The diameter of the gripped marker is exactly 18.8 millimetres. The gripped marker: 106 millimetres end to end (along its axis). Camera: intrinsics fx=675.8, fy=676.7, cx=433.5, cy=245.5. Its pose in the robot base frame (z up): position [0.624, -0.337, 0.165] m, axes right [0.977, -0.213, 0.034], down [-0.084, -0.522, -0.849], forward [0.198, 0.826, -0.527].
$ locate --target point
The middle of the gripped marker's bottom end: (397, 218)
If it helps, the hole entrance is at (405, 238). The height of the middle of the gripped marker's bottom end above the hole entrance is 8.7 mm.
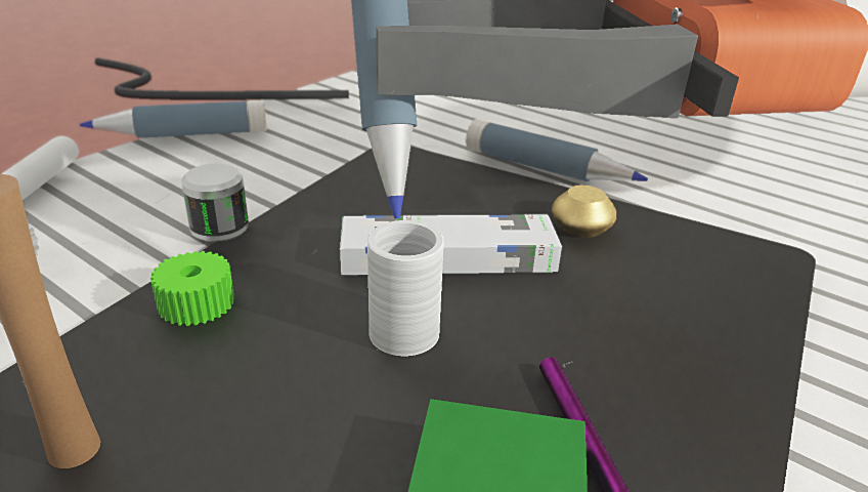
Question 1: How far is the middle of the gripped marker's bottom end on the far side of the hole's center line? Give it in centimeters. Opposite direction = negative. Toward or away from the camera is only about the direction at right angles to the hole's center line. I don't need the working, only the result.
-0.09

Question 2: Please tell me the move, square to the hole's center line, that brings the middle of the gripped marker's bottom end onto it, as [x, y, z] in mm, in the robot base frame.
[3.1, 0.3, 0.0]

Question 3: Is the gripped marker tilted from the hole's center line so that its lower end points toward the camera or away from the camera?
Toward

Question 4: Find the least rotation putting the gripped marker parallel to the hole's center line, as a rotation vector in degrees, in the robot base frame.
[30, 0, 0]

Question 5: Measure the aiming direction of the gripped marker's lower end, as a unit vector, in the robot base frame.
[0.00, -0.50, -0.87]

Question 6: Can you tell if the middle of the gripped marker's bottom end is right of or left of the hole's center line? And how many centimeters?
Left, 0.30 cm

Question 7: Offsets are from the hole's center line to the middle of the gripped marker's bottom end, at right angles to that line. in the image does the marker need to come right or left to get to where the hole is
right

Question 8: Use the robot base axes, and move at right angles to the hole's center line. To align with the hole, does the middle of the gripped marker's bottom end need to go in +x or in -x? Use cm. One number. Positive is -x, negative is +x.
-0.31

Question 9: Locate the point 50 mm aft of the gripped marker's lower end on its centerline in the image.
(384, 70)

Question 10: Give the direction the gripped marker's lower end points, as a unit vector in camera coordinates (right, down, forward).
[0.08, 1.00, 0.05]

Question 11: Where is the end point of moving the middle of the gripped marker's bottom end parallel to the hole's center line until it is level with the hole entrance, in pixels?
(397, 240)

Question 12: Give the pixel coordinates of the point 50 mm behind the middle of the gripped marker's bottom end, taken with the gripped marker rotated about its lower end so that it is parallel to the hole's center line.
(398, 74)
